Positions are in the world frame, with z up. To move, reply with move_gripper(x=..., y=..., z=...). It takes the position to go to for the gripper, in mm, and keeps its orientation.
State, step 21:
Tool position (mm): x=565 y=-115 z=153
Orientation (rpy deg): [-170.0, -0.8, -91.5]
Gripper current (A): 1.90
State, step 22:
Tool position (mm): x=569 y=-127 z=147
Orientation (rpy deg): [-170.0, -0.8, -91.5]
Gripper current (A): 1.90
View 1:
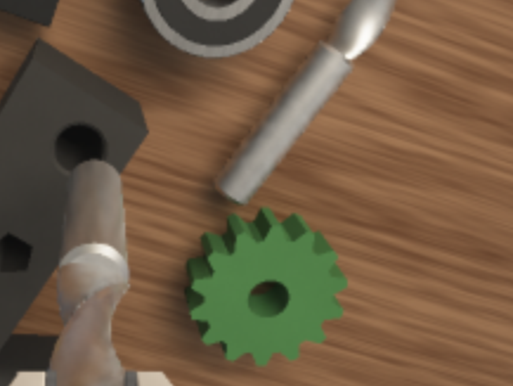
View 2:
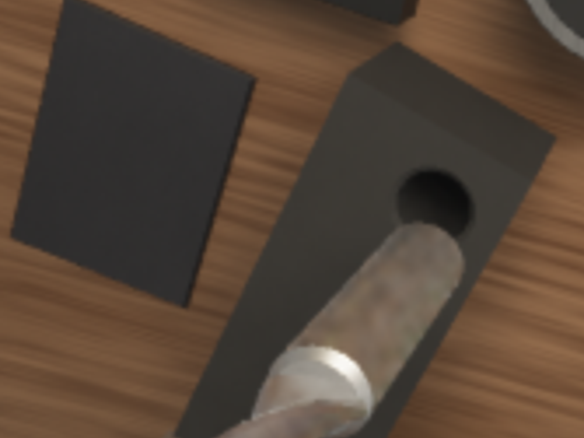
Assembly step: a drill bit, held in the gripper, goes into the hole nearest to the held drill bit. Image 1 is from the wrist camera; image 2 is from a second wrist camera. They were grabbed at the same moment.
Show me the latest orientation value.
[-170.0, -0.8, -91.5]
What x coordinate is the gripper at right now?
569 mm
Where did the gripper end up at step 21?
x=565 y=-115 z=153
